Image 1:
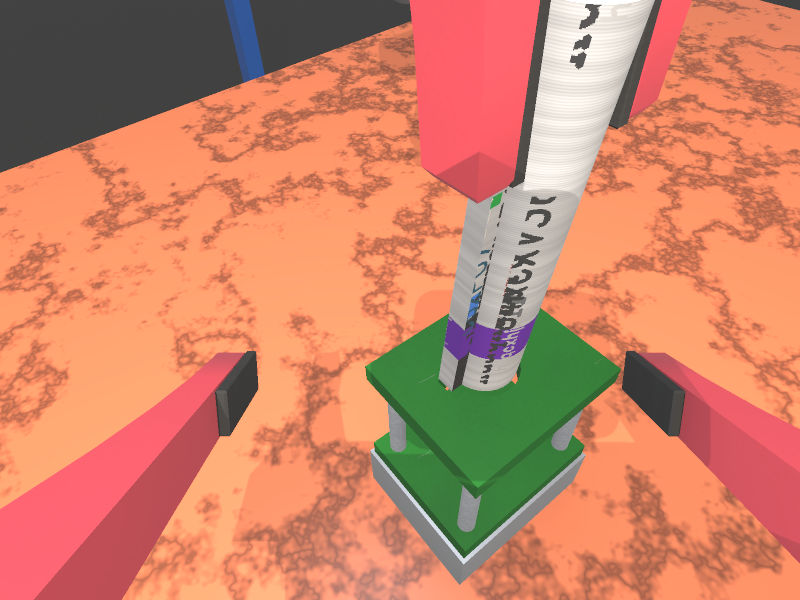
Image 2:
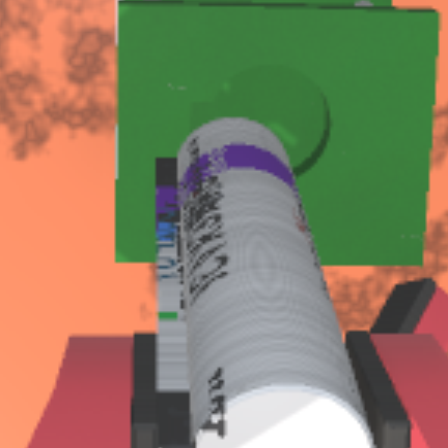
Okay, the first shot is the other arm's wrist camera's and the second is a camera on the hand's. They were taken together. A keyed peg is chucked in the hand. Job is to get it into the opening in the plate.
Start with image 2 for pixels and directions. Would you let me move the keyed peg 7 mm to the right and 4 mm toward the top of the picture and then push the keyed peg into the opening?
Not yet. Tilt the keyed peg's tail end 5° toward the top of the picture, pivoting on its leading end. Then make that move, and push it straight in.
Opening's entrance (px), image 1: x=482, y=364
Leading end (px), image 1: x=480, y=359
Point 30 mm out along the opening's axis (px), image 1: x=495, y=282
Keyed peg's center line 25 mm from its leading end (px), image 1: x=499, y=290
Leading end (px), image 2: x=231, y=171
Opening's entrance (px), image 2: x=269, y=124
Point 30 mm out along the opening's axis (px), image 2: x=289, y=171
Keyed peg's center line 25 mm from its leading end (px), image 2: x=242, y=233
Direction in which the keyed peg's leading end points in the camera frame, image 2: [0.00, -0.36, 0.93]
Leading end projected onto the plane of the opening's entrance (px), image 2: x=227, y=152
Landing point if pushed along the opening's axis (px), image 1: x=476, y=389
